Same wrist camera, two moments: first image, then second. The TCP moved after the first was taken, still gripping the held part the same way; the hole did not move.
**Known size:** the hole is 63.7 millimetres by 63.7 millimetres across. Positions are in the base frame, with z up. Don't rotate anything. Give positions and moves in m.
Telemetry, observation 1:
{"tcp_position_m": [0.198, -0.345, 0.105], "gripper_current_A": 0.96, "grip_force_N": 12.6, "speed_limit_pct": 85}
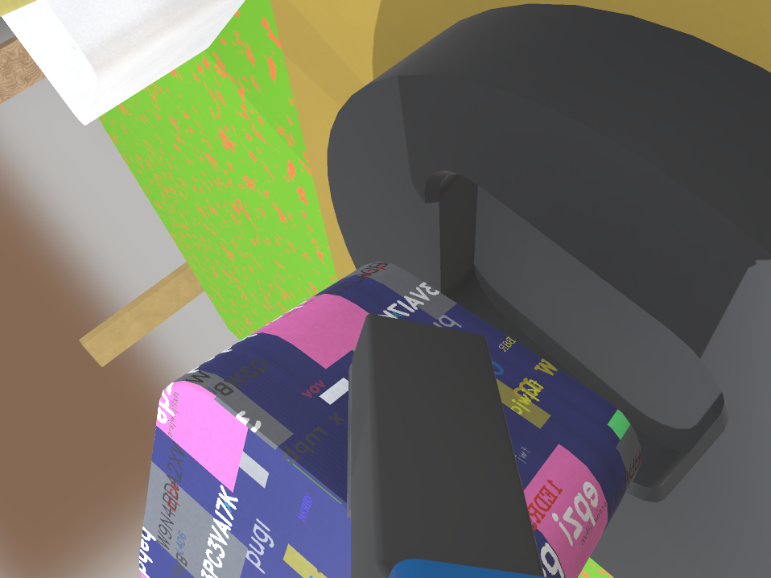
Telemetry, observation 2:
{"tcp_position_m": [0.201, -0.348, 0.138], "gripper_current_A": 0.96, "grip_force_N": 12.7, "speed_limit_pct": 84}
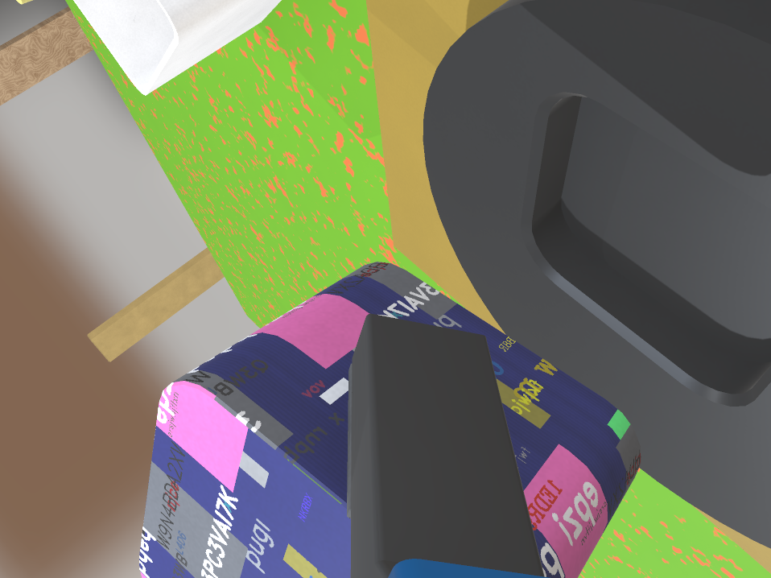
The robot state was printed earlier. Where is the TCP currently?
[0.201, -0.348, 0.138]

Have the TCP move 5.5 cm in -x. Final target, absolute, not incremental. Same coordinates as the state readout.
[0.146, -0.348, 0.138]
